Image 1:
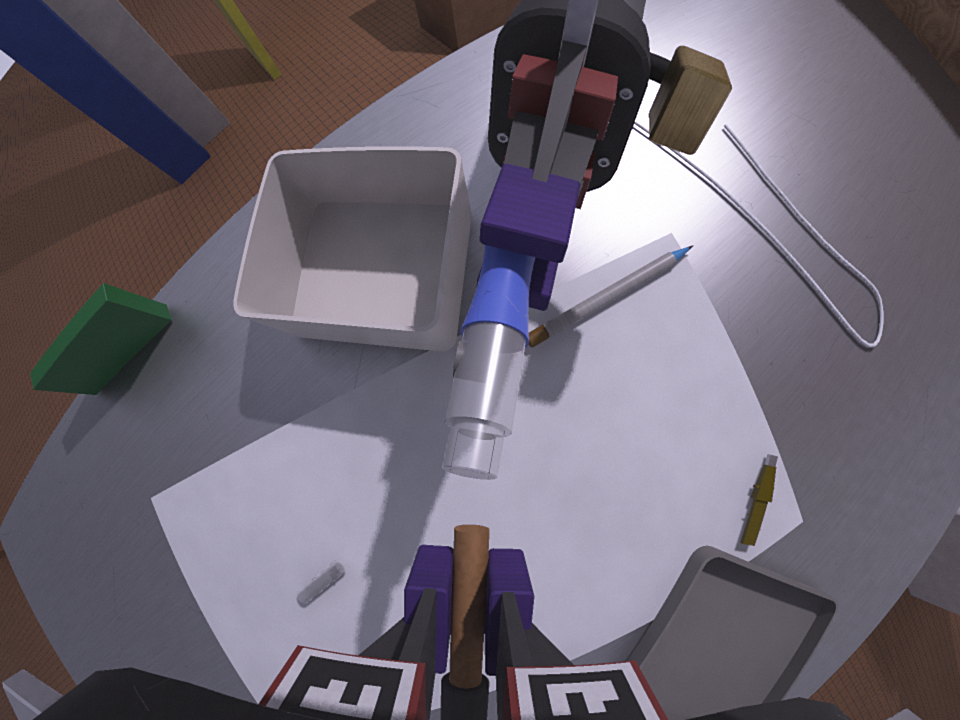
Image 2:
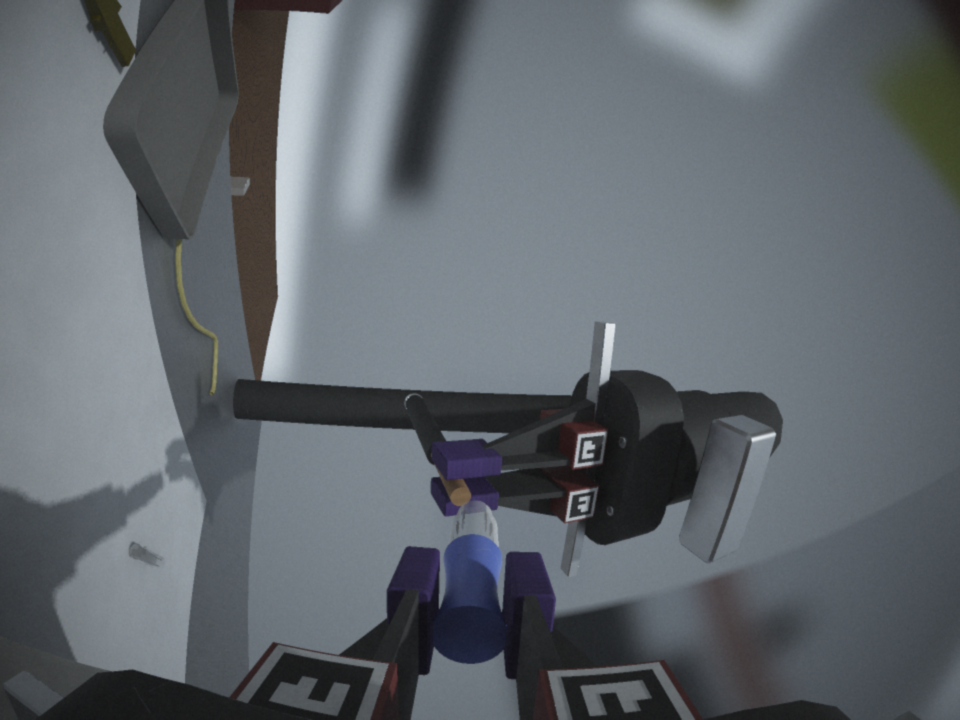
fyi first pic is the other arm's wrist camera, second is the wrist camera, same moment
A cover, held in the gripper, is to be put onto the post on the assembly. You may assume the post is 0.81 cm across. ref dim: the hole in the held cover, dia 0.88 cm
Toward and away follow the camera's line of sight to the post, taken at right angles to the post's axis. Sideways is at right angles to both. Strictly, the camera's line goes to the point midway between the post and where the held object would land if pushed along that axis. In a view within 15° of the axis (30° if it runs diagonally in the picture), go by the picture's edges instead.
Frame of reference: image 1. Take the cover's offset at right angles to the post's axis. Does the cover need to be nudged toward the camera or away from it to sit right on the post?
Away from it
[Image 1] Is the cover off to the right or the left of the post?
It's off to the left.
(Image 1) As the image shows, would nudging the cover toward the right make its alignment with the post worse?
No
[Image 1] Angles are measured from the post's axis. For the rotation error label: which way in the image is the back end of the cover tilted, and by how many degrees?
Right, 8°
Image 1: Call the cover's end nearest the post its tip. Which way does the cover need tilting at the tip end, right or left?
Right
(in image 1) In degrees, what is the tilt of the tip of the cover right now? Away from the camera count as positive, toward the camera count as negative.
-17°
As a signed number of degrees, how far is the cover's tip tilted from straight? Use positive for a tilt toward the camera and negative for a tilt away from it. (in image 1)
+17°
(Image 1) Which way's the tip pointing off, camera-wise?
Toward the camera.
